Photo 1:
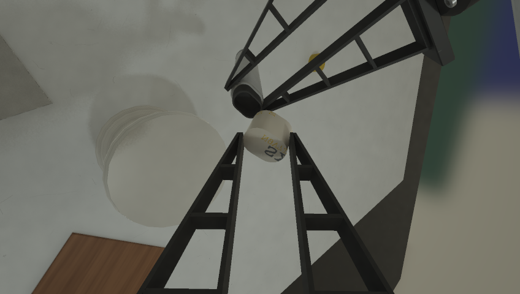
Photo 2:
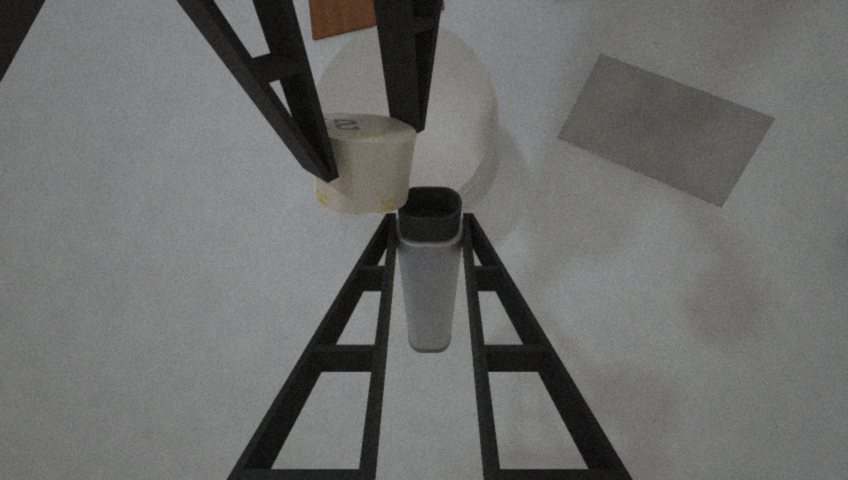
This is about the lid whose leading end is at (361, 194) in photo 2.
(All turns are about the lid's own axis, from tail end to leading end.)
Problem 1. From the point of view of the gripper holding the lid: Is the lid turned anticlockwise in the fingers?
No

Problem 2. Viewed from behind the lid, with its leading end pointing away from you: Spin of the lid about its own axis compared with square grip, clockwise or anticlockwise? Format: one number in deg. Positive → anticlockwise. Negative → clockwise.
-29.8

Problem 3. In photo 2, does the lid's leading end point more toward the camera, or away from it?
Away

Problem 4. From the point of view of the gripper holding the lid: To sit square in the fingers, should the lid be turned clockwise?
No
